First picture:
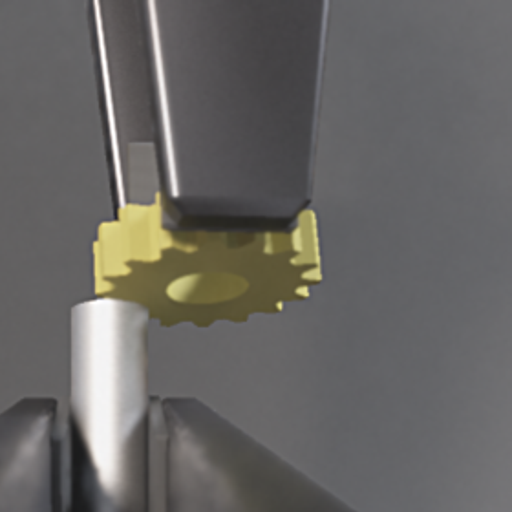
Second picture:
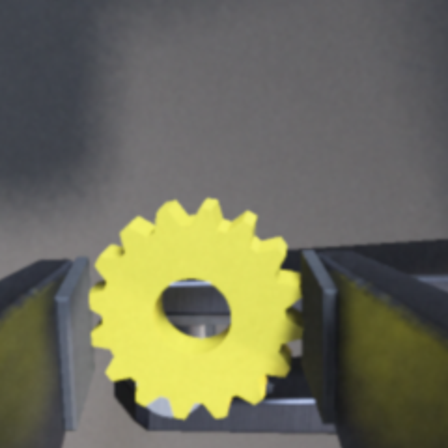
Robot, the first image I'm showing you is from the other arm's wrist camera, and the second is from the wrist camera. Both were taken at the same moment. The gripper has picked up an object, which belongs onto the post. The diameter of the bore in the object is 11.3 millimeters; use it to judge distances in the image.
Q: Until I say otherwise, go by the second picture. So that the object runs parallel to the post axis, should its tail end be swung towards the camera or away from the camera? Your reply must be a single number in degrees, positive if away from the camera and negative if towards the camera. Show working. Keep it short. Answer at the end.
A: If it were straight, the object would be seen about 14° from end-on
It's seen about 17° from end-on
Its tail end leans 17 - 14 = 3° away from the camera, so its leading end points towards the camera
Final answer: -3
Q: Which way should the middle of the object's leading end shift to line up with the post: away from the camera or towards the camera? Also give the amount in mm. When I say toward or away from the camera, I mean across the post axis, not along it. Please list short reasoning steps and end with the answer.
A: The second picture: leading end at (199, 302), post at (172, 383)
The first picture: leading end at (207, 288), post at (109, 310)
Let g be the gap along the axis, d the offset away from the second picture's camera, and s the offset to the right in the second picture
s ≈ 3.9 mm
In the second picture it looks -12.3 mm out along the axis: 0.32 g + 0.95 d - 0.04 s = -12.3
In the first picture it looks 3.0 mm out along the axis: 0.97 g + 0.01 d + 0.23 s = 3.0
Solving: g = 2.3 mm, d = -13.6 mm
Final answer: away, 13.6 mm
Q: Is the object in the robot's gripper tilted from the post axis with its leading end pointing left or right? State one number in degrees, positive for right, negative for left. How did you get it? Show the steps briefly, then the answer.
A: Leading end at (199, 302)
10 mm back along its center line: (190, 321)
If it were straight, that would be at (199, 319)
The difference has a component of 9.7 px left
At about 7.15 px/mm, that's 9.7 / 7.15 = 1.4 mm
Its tail end leans asin(1.4 / 10) = 8° that way, so its leading end points right
Final answer: 8
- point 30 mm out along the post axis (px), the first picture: (109, 109)
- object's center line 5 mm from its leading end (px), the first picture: (205, 255)
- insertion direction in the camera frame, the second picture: [0.02, -0.24, 0.97]
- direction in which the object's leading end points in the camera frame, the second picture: [0.16, -0.26, 0.95]
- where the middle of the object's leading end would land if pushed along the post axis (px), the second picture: (198, 298)
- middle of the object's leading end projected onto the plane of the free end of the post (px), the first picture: (208, 304)
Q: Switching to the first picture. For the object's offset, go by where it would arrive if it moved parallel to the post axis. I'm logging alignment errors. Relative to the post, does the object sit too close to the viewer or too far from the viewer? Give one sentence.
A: It sits too close to the viewer.
